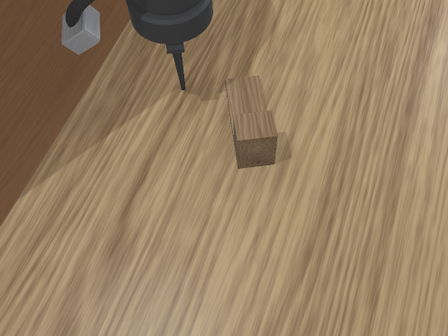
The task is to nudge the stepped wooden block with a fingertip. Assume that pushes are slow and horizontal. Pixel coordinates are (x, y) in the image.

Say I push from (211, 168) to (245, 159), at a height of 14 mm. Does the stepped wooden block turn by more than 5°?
Yes.
